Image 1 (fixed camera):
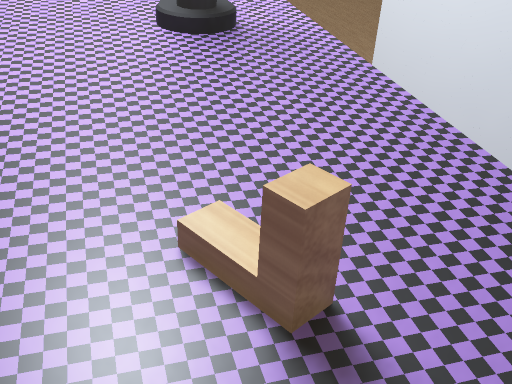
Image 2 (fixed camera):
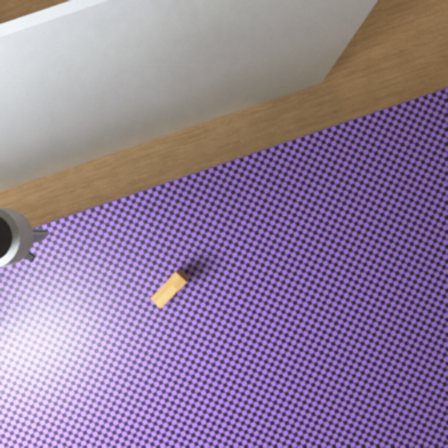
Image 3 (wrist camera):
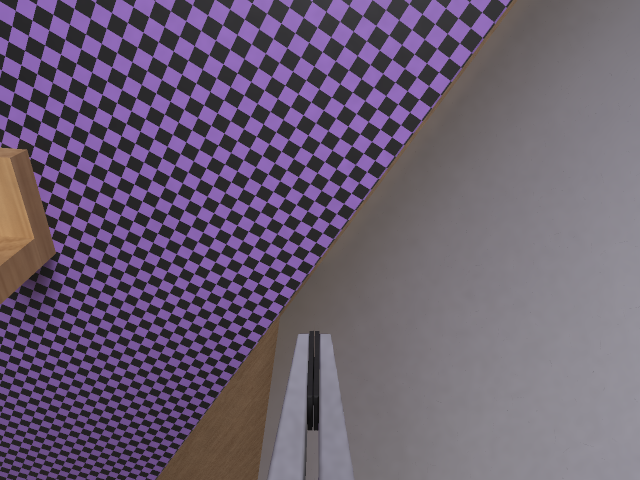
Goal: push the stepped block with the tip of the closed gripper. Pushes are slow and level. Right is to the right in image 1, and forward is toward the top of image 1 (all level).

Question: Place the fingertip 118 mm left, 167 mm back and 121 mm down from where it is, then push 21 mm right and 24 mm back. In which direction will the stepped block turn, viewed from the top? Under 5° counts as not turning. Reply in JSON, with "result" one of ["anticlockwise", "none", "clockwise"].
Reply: {"result": "none"}
